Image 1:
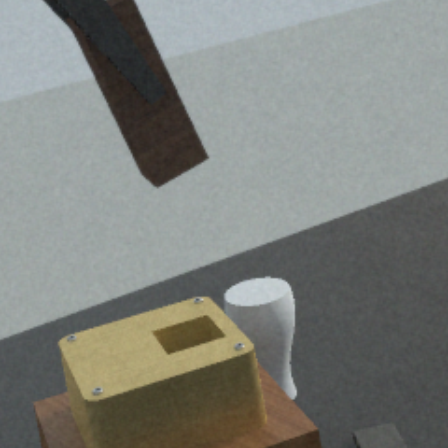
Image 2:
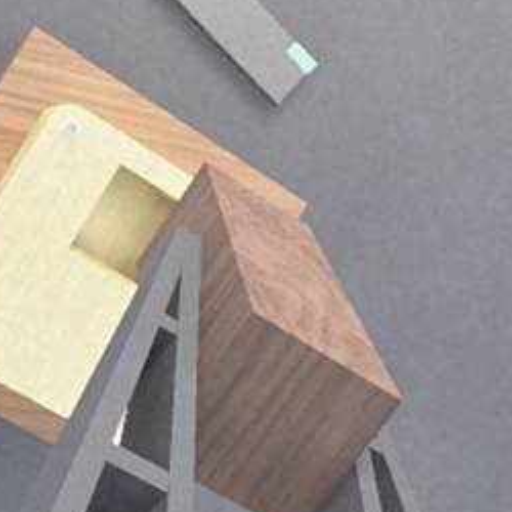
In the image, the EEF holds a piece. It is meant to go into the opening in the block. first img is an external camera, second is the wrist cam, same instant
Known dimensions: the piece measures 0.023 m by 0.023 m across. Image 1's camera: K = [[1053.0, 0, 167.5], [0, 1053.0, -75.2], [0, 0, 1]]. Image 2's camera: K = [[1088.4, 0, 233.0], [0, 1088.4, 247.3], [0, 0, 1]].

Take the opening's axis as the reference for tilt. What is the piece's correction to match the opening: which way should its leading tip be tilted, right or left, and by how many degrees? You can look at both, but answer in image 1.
Left, 15 degrees
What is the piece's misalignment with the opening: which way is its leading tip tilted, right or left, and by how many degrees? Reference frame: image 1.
Right, 15 degrees
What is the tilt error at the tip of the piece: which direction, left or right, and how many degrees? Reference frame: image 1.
Right, 15°
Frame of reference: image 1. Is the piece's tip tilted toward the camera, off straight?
No.
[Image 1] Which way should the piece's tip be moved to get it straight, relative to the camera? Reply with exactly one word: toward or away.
toward
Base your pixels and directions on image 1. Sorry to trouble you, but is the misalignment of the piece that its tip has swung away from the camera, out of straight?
Yes
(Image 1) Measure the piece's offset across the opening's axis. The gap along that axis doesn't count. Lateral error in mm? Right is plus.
7 mm
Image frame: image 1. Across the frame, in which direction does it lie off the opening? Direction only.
right
